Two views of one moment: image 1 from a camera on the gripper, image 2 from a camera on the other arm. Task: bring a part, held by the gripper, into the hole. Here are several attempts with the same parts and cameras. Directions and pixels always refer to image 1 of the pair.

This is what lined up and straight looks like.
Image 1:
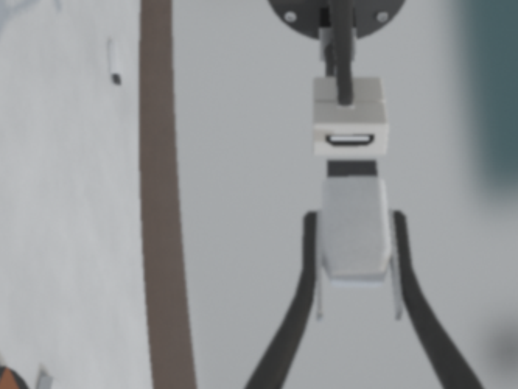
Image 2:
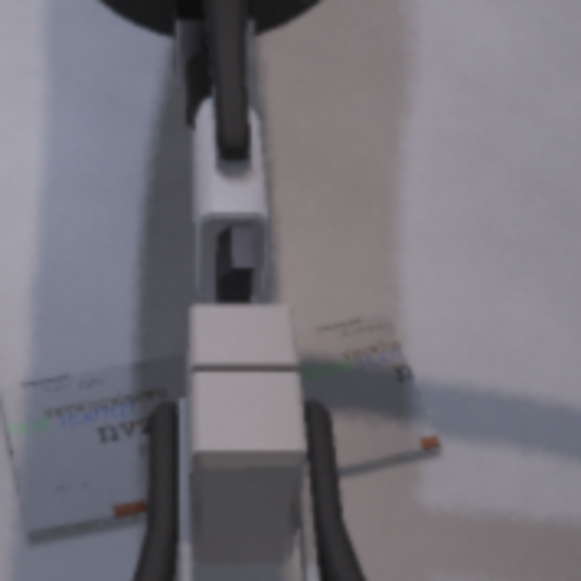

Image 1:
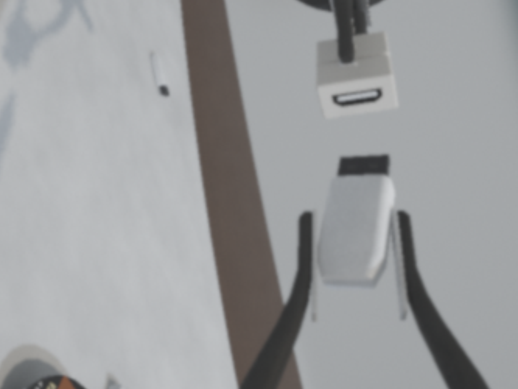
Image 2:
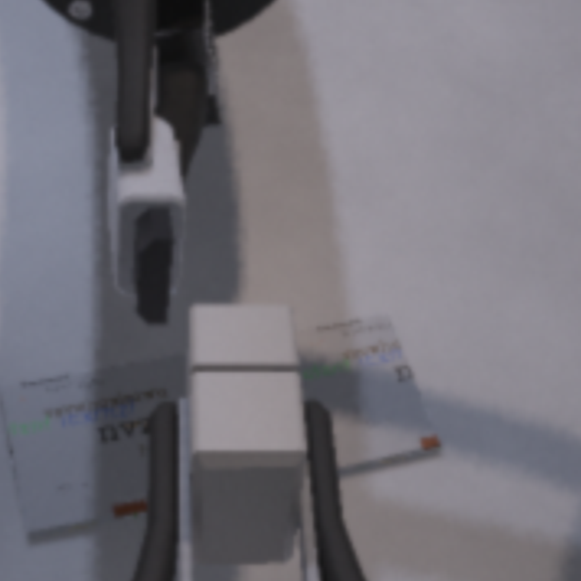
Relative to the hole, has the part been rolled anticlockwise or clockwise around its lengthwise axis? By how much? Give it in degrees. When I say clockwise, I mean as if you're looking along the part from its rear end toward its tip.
4 degrees anticlockwise
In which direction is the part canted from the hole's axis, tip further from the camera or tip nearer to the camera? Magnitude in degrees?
5 degrees nearer
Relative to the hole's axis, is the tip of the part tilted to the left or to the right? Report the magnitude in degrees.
10 degrees right
